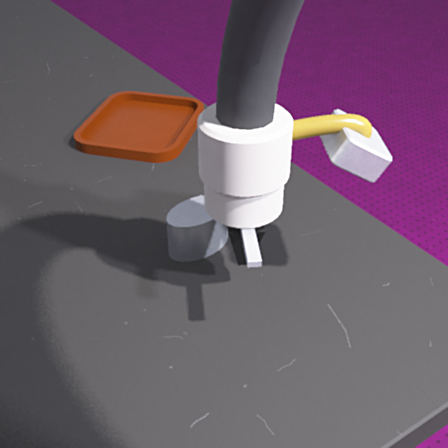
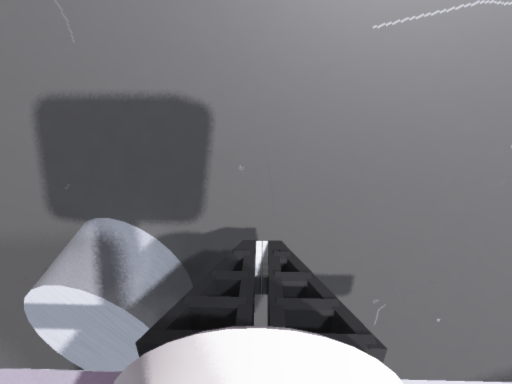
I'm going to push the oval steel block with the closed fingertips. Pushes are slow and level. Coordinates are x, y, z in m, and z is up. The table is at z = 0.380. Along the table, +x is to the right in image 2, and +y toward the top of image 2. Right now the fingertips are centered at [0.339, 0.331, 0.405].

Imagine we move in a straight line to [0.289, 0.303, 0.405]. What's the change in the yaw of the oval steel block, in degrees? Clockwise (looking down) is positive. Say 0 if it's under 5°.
0

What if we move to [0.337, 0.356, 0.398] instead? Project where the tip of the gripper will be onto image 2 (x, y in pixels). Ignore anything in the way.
[255, 174]

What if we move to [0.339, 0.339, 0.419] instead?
[261, 259]

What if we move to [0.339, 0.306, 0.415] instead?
[260, 325]

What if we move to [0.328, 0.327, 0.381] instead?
[235, 220]
